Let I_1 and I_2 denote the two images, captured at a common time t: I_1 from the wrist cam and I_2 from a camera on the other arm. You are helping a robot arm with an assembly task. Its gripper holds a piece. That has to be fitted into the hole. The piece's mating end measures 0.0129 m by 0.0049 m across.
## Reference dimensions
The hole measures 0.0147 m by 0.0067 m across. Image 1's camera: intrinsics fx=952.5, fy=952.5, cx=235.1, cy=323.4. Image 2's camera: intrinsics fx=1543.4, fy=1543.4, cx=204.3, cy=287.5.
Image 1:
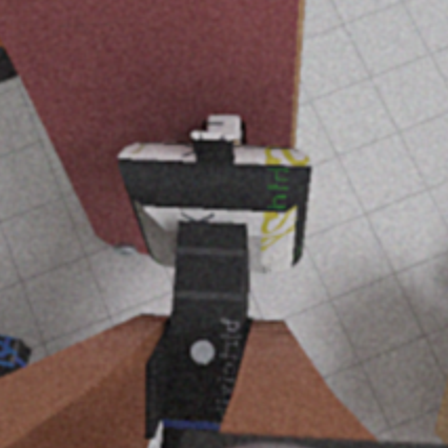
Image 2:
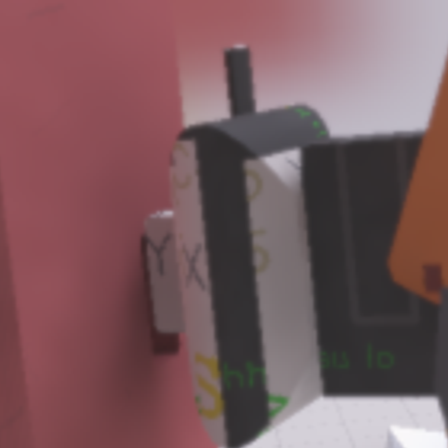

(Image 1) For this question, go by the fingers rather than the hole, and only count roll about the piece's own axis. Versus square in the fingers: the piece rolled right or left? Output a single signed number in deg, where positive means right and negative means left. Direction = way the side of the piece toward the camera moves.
0.0
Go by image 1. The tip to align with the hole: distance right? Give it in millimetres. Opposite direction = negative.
+0.1
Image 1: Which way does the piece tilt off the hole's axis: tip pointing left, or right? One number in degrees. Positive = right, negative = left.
0.0
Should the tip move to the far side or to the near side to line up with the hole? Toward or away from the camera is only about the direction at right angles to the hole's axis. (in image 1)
Far side
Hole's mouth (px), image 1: (225, 141)
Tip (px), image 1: (225, 134)
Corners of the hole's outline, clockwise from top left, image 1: (201, 118), (245, 119), (247, 162), (207, 160)
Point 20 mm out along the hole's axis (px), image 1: (217, 260)
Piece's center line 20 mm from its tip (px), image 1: (217, 255)
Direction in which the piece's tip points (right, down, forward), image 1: [0.06, -0.96, 0.27]
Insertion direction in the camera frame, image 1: [0.06, -0.96, 0.27]
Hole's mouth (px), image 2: (160, 295)
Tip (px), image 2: (159, 271)
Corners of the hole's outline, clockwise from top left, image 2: (139, 233), (167, 224), (181, 354), (154, 367)
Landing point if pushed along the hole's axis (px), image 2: (158, 272)
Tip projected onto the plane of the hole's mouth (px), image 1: (225, 133)
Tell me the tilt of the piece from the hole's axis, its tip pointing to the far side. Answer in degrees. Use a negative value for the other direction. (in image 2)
0.0
